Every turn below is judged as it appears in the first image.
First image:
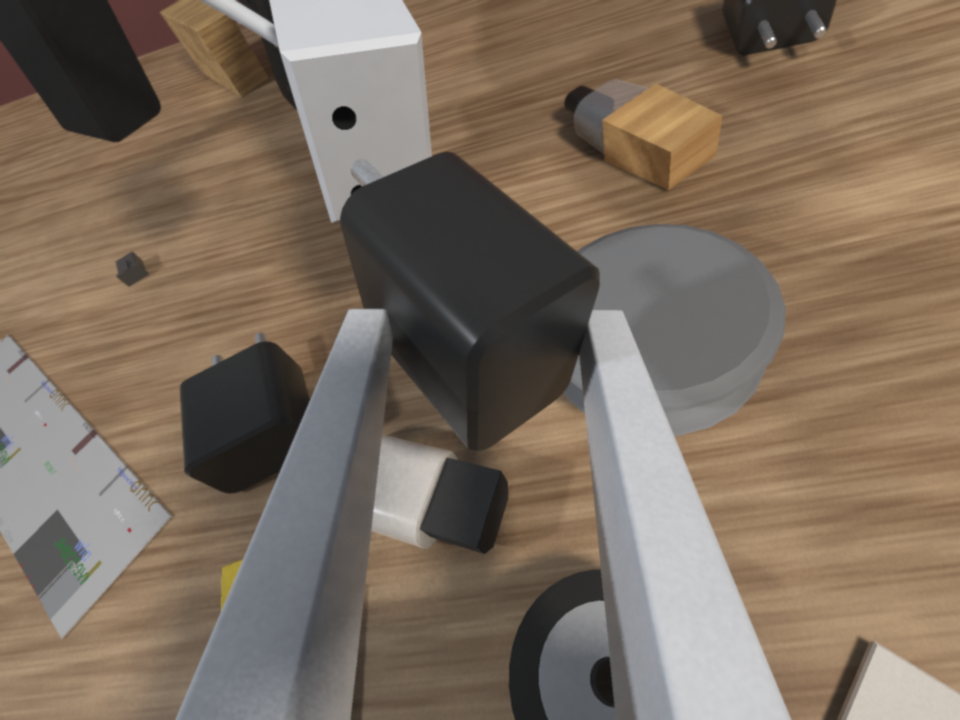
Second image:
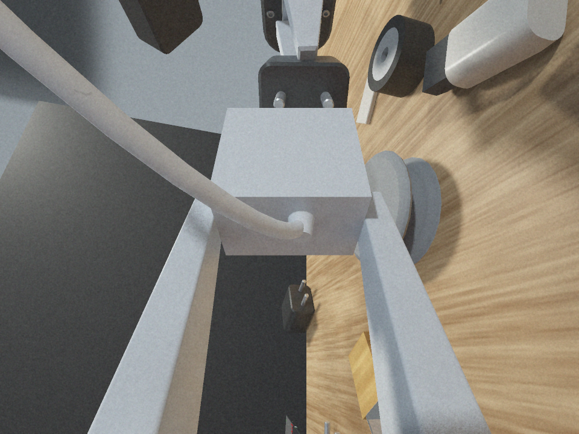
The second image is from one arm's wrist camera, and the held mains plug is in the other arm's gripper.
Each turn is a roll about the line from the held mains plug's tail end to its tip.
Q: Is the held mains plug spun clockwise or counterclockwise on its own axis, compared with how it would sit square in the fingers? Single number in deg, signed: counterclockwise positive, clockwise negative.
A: -1

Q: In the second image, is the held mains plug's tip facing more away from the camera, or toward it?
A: toward

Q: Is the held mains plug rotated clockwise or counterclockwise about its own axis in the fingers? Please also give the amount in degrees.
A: clockwise, 1 degree
